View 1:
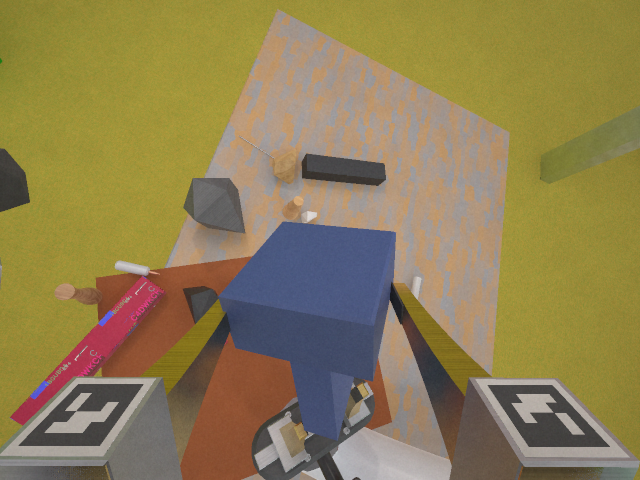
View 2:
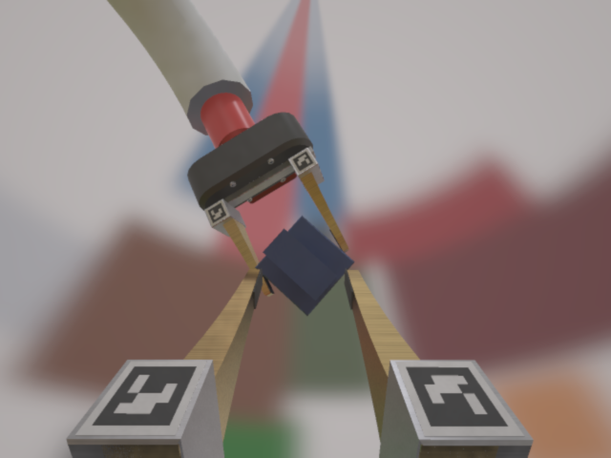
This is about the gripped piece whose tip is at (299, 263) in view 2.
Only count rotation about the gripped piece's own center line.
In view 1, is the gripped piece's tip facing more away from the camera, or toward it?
away

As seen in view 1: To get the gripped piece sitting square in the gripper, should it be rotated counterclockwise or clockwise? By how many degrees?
counterclockwise, 18 degrees
